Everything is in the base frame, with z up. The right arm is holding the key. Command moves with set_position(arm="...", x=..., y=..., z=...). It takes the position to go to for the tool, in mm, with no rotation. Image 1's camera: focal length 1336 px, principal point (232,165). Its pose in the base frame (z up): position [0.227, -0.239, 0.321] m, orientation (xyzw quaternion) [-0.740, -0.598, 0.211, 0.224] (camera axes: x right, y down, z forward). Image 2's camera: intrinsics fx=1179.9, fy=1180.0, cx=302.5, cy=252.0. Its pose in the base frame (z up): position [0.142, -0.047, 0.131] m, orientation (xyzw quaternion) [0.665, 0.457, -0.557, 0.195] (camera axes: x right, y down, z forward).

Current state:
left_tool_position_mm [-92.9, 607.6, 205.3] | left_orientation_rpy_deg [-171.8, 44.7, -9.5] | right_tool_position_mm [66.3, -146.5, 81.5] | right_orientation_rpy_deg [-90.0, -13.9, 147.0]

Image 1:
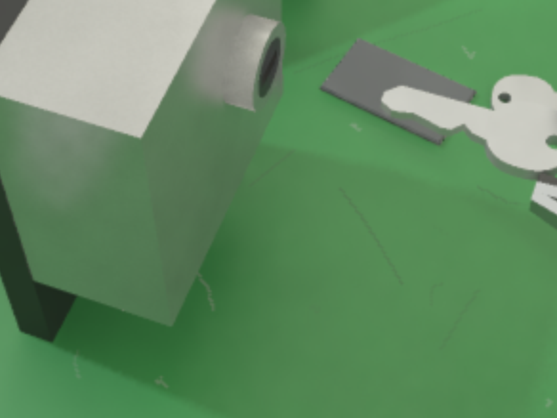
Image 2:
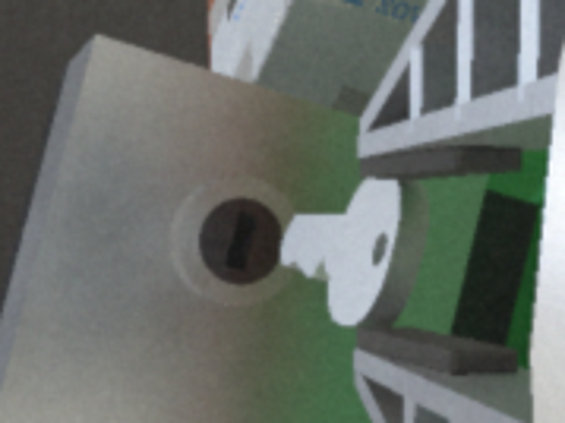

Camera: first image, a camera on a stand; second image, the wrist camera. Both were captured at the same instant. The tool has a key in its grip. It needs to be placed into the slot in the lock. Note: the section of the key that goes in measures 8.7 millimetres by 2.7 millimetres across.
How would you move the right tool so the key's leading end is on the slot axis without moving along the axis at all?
set_position(arm="right", x=66.1, y=-146.4, z=81.5)
